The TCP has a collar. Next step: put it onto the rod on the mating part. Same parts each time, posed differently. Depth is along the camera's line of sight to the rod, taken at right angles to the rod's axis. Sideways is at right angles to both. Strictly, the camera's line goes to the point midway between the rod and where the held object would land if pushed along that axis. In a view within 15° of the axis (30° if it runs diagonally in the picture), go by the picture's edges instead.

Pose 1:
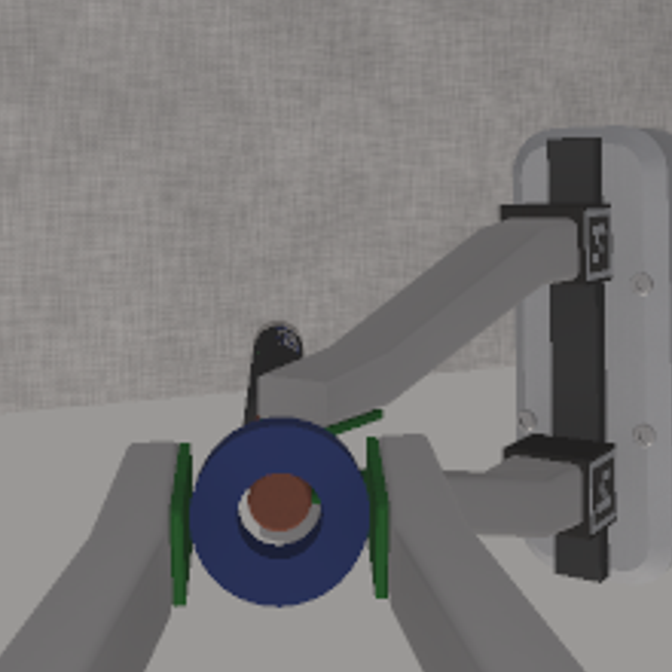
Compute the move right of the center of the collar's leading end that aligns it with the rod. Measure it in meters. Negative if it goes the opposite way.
0.000

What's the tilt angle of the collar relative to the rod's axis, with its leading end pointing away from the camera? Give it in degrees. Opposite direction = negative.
0

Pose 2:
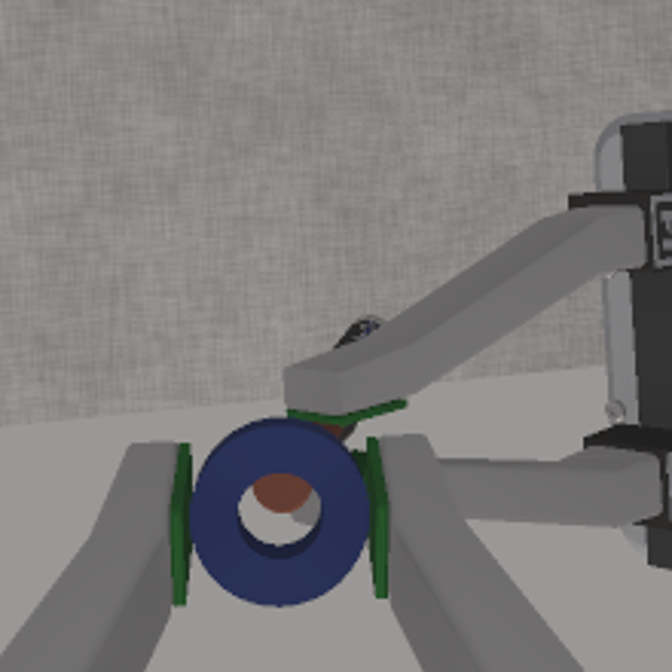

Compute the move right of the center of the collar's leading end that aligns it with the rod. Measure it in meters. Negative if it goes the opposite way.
-0.001

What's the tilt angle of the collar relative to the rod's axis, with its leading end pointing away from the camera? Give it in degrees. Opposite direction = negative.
6
